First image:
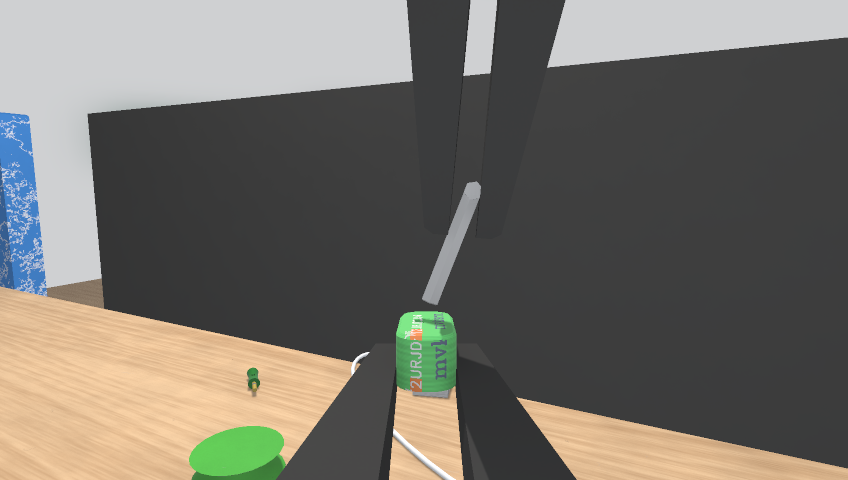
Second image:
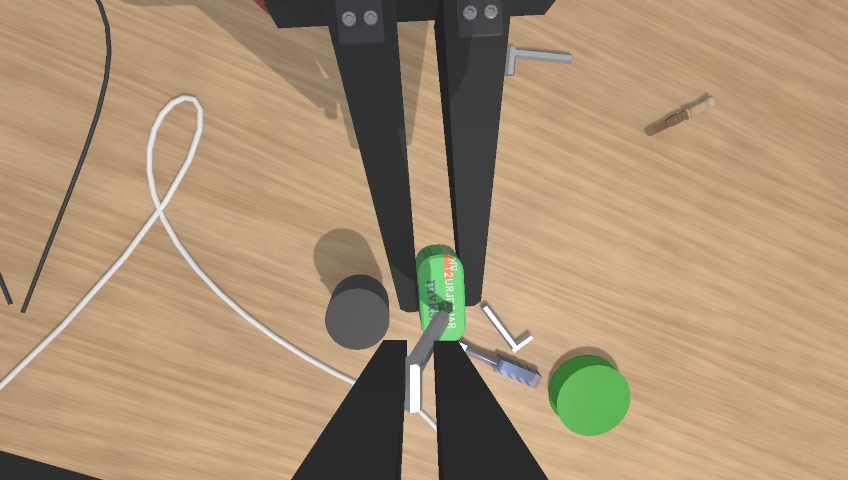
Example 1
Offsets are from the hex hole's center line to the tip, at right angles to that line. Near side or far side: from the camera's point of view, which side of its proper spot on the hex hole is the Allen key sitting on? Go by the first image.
Far side
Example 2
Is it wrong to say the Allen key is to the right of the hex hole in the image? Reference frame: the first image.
No
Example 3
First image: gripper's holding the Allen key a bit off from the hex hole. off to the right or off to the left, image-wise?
to the right
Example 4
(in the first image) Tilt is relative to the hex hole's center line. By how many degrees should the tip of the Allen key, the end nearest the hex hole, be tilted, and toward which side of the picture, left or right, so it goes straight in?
21° to the right
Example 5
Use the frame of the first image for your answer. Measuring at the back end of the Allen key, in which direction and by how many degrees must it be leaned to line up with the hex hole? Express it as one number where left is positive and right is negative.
+21°
